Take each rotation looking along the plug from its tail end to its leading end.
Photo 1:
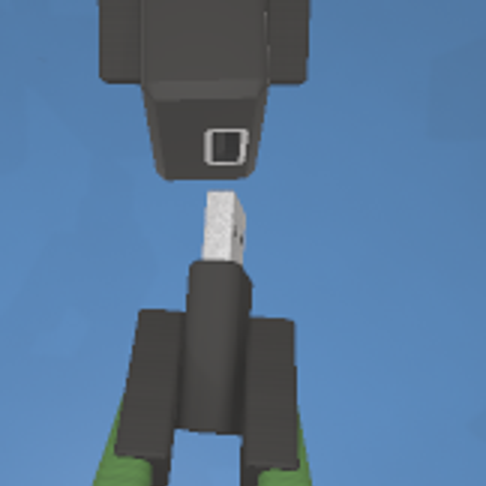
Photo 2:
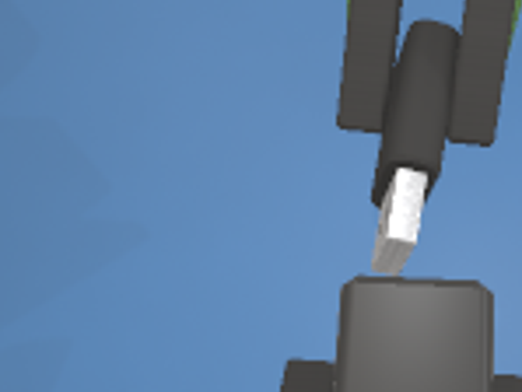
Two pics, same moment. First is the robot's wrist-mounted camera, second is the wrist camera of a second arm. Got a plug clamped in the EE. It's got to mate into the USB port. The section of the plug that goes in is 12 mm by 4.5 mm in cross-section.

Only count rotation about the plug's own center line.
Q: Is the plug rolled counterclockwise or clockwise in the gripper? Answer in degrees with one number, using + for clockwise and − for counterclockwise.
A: -12

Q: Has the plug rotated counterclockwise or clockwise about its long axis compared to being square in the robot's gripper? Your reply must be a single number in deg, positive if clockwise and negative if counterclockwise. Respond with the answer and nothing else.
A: -12
